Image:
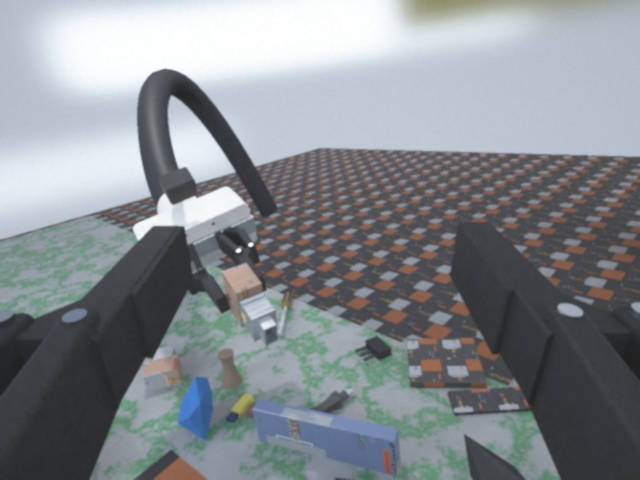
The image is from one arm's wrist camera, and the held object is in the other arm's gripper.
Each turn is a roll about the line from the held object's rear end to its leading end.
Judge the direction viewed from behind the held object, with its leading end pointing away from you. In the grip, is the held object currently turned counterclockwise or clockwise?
counterclockwise
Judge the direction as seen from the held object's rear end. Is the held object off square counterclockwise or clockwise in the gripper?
counterclockwise
